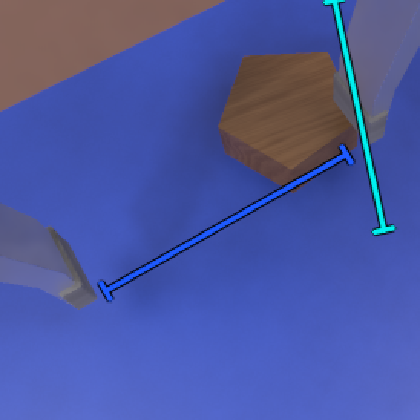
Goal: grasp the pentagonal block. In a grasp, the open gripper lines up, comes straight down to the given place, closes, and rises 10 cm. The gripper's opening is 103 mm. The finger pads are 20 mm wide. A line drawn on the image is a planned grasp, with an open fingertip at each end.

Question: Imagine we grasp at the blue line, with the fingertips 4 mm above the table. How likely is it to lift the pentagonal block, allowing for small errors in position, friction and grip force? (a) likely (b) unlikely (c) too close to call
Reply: b
